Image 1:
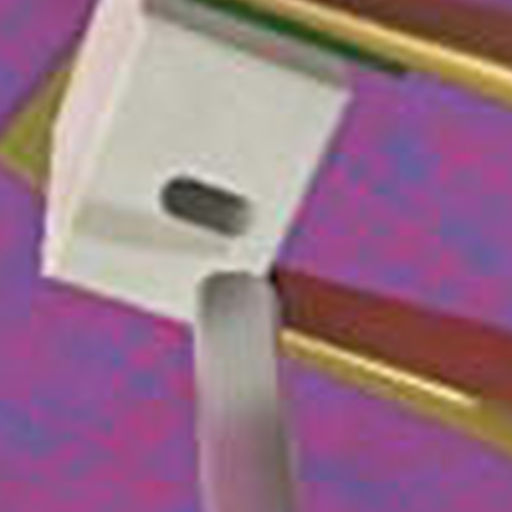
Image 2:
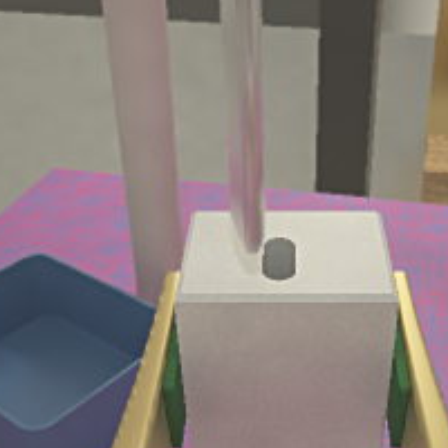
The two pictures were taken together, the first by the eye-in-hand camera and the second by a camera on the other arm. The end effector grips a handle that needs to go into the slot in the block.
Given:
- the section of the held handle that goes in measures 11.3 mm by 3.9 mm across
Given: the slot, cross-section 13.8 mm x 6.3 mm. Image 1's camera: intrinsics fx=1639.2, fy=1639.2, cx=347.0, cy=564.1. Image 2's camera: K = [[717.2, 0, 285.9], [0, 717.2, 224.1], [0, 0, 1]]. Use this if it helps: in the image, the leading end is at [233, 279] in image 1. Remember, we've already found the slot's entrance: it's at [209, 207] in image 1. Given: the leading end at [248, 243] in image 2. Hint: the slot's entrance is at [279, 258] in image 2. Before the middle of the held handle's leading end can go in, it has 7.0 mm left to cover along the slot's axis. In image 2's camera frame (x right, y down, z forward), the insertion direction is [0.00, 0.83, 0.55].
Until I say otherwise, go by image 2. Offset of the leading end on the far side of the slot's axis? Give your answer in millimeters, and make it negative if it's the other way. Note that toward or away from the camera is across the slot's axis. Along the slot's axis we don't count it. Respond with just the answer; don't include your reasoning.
-5.1

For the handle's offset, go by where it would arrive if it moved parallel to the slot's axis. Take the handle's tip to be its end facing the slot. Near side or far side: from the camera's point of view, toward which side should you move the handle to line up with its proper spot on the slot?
Far side

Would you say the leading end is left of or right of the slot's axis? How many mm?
5.5 mm left

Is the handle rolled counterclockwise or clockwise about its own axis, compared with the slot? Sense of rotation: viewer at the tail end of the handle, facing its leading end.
counterclockwise

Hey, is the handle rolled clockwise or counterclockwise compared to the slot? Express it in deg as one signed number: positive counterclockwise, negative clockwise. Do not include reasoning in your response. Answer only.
19

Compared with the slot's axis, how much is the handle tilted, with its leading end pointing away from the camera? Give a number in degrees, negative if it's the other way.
0
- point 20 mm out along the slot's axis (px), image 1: [214, 283]
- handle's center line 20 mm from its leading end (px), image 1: [240, 361]
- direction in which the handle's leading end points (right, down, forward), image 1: [-0.10, -0.64, 0.76]
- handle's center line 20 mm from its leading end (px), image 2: [245, 142]
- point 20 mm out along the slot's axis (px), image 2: [278, 165]
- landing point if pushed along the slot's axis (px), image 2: [249, 275]
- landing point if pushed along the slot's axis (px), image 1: [230, 253]
